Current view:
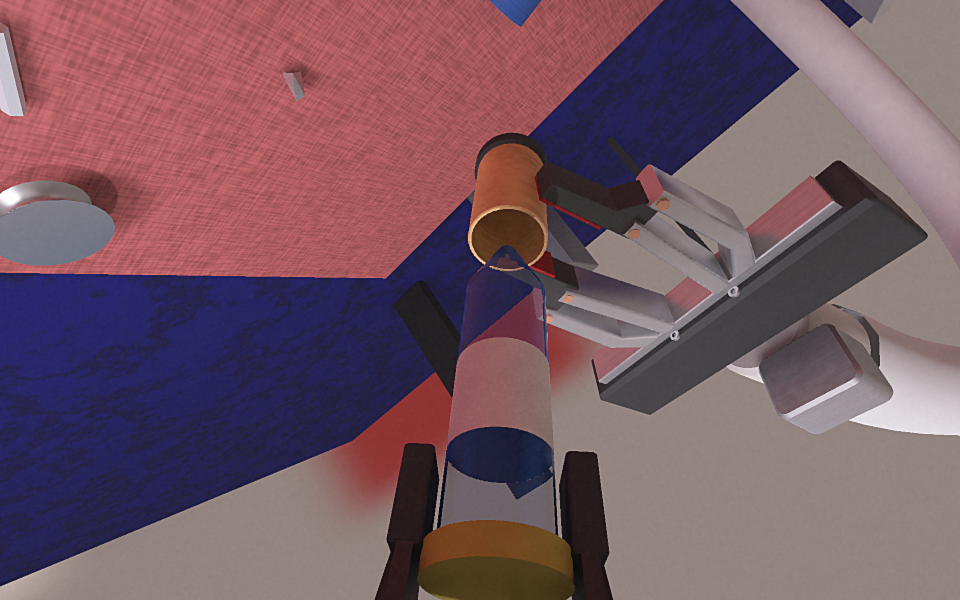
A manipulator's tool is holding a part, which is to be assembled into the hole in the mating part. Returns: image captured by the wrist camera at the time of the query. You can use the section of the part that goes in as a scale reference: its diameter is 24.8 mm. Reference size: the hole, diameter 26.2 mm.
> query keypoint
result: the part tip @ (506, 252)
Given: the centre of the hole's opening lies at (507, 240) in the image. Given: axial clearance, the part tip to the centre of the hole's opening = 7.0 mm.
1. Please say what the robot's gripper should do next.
It's lined up and straight, so guide it straight in.
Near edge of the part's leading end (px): (507, 245)
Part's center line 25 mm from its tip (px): (505, 300)
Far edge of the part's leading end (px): (506, 259)
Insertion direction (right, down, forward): [0.07, -0.68, 0.73]
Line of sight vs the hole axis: 35°
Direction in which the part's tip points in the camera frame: [0.06, -0.68, 0.73]
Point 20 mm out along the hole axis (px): (505, 276)
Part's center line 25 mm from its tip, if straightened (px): (504, 300)
